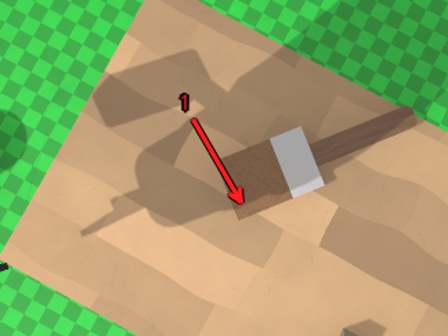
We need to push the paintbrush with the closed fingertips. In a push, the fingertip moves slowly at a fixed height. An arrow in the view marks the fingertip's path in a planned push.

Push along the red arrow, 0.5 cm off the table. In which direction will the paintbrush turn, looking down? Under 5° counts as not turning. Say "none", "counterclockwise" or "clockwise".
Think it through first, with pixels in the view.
The push goes from [193, 120] to [240, 201].
In the view, it goes mostly down.
The center of mass is at [304, 159].
The push's line passes left of the center of mass.
Pushing down, left of the center of mass, turns it counterclockwise.
Answer: counterclockwise
